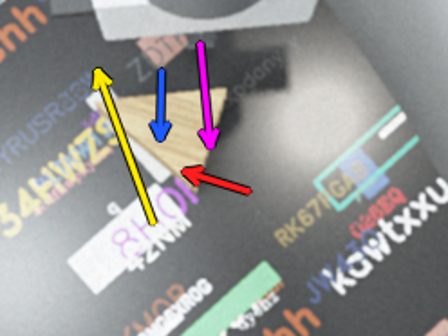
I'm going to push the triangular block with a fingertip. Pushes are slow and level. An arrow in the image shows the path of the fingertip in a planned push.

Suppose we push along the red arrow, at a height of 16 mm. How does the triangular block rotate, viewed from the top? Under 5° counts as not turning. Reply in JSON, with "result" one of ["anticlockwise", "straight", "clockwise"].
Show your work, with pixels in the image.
The push goes from (248, 191) to (185, 171).
In the image, it goes mostly left.
The center of mass is at (172, 130).
The push's line passes below the center of mass.
Pushing left, below the center of mass, turns it clockwise.
Answer: {"result": "clockwise"}
